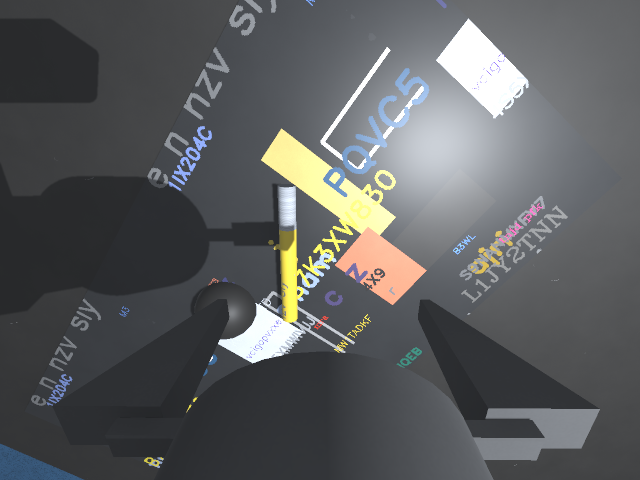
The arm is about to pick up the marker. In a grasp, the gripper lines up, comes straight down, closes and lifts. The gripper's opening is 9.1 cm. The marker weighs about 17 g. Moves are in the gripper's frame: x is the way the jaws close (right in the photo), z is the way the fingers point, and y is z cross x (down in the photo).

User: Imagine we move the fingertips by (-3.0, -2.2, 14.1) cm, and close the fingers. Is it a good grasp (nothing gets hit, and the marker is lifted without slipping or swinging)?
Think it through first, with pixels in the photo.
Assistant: Open fingertips: (239, 196) and (340, 196)
Their height above the table: 0.5 cm
Way in: clear.
The fingers overlap it by 1.1 cm from their tips.
Width at the pads: 1.6 cm
Once gripped, the pads press on it head-on.
Weight: about 17 g
Center of mass: (288, 257), 5.9 cm horizontally from the middle of where it's gripped
The pads can hold that.
Answer: Yes
